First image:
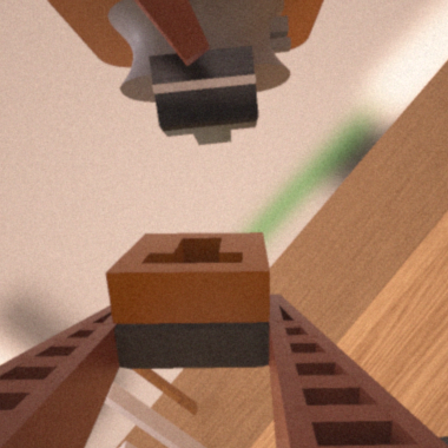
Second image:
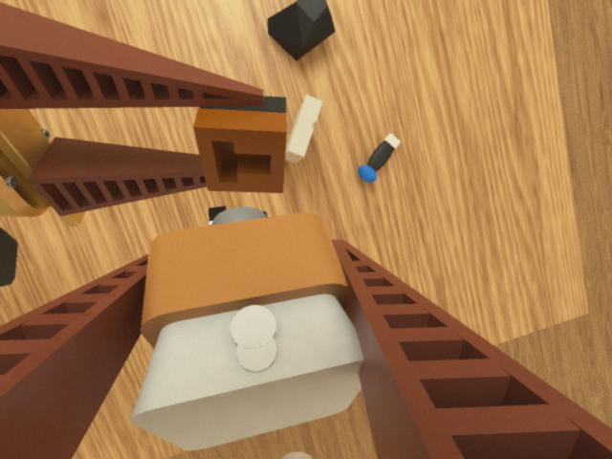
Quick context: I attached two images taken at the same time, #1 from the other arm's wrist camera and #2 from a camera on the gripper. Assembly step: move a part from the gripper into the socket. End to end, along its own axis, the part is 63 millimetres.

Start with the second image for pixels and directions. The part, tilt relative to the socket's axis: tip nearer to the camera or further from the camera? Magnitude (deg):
further, 7°
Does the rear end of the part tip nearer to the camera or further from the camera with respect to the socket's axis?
nearer
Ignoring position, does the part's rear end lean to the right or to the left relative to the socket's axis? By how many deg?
right, 10°
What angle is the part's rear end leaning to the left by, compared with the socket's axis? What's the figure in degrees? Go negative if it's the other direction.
-10
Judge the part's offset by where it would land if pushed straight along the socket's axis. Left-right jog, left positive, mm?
1.1 mm
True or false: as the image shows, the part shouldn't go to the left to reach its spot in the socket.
False
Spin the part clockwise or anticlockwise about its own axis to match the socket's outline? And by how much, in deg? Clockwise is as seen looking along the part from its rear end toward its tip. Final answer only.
clockwise, 2°
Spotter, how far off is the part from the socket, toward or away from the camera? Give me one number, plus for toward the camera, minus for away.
-4.6 mm
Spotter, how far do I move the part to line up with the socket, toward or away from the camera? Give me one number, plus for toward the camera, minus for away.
+4.6 mm
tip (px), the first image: x=212, y=136
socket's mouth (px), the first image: x=197, y=249
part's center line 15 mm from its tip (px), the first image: x=203, y=62
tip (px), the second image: x=240, y=222
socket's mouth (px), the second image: x=243, y=164
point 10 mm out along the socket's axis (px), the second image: x=241, y=182
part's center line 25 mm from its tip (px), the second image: x=248, y=279
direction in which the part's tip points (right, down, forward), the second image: [-0.23, -0.74, 0.63]
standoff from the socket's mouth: 25.7 mm
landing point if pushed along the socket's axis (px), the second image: x=245, y=172
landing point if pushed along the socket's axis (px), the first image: x=217, y=248
